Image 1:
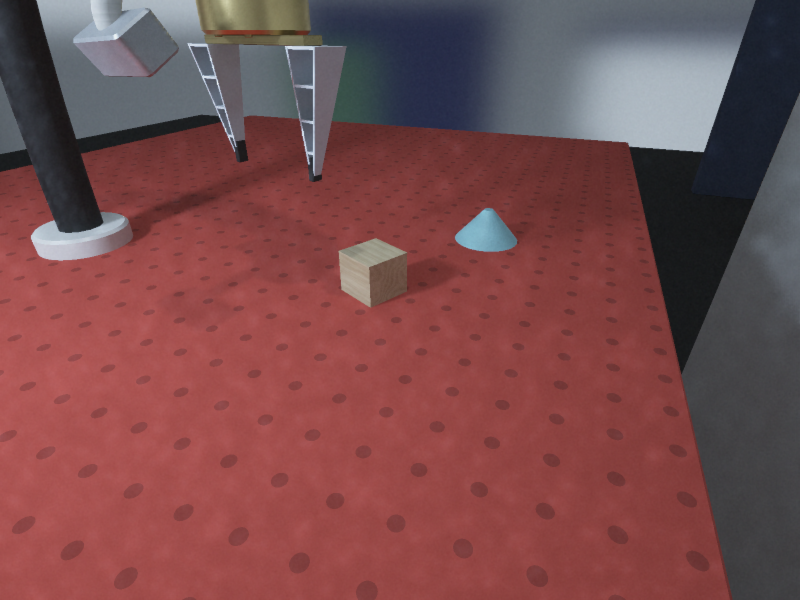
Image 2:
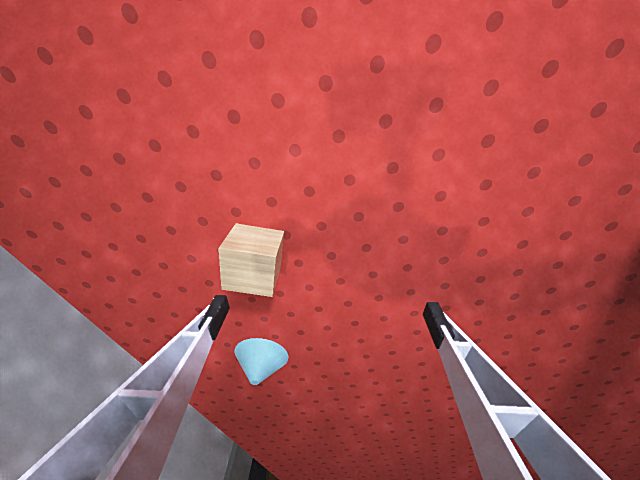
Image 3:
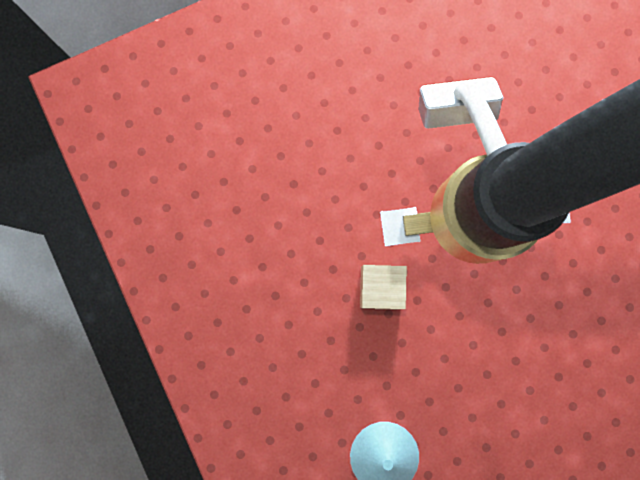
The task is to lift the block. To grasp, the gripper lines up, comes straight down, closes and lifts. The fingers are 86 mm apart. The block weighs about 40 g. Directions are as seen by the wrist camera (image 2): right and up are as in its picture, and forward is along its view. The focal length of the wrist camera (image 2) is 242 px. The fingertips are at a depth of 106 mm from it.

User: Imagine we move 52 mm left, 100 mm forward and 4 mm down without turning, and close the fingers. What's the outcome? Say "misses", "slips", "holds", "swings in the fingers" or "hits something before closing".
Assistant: holds

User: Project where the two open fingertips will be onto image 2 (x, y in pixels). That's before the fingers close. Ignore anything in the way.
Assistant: (212, 276) and (312, 279)

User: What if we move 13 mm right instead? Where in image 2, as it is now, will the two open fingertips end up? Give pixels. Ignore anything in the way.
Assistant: (257, 301) and (453, 308)

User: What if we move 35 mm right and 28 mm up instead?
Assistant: (306, 238) and (503, 243)

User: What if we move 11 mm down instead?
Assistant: (228, 326) and (424, 333)

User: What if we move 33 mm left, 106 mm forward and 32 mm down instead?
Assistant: (236, 306) and (333, 310)
